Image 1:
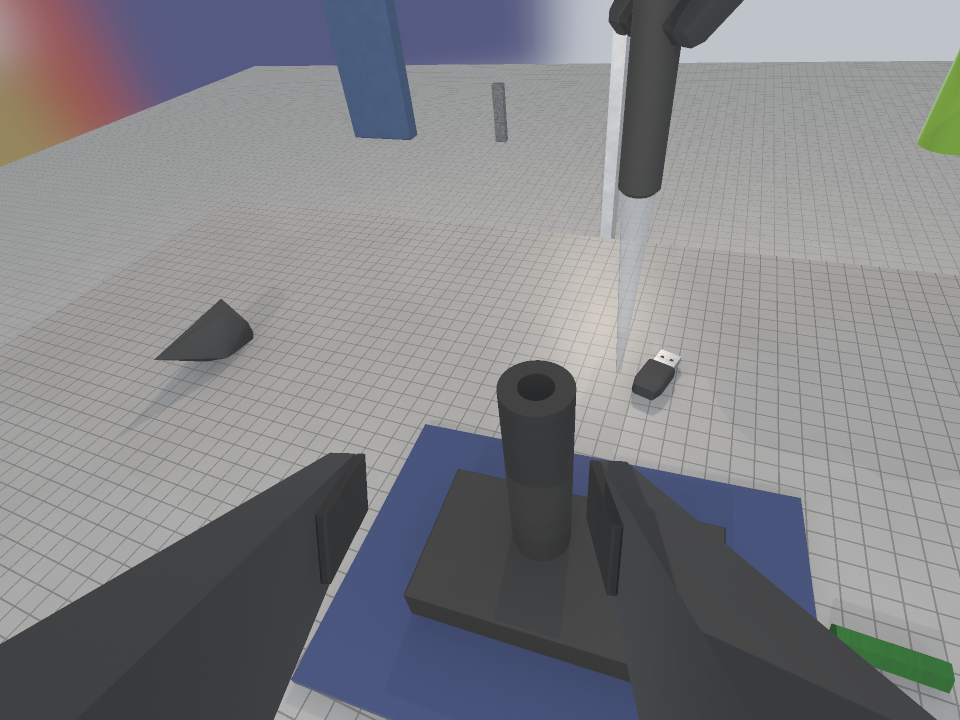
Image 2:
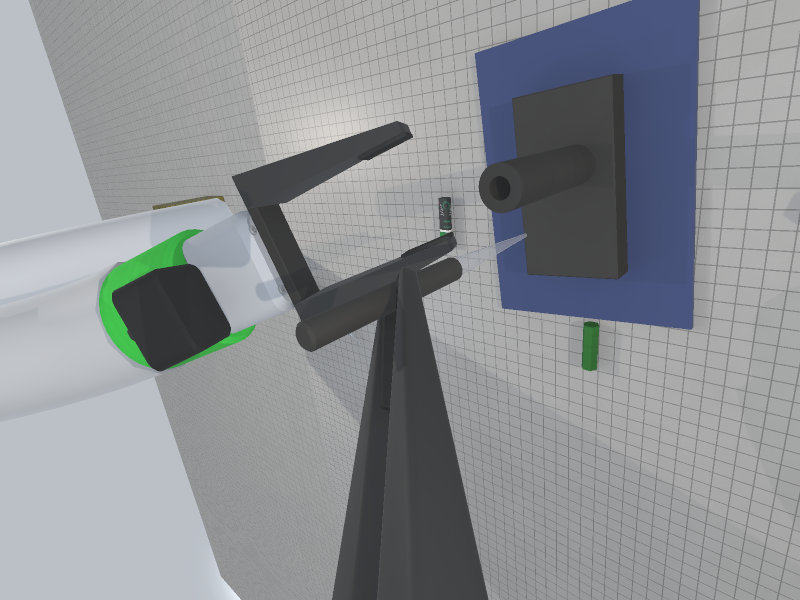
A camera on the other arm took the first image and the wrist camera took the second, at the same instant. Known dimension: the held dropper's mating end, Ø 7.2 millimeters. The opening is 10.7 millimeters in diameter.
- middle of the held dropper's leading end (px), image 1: x=618, y=371
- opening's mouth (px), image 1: x=535, y=386
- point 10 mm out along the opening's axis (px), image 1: x=534, y=360
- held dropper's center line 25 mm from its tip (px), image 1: x=626, y=298
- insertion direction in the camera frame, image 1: [0.09, 0.74, 0.67]
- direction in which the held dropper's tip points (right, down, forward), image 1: [0.09, 0.74, 0.67]
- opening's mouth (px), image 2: x=499, y=188
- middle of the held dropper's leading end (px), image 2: x=525, y=235
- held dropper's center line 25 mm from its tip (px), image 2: x=495, y=249
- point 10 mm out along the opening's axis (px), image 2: x=487, y=192
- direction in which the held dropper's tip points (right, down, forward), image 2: [0.67, -0.32, 0.67]
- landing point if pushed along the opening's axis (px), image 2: x=525, y=234
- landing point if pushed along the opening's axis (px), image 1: x=618, y=372

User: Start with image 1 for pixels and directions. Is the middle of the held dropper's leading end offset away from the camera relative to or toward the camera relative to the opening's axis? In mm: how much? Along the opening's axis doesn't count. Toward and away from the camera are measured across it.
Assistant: 7.3 mm away

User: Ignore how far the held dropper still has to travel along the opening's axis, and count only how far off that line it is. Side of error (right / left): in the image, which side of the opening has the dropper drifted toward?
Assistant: Right

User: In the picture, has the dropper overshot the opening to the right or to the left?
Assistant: It has overshot to the right.

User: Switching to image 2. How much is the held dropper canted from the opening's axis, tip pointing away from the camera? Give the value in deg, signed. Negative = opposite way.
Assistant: 0
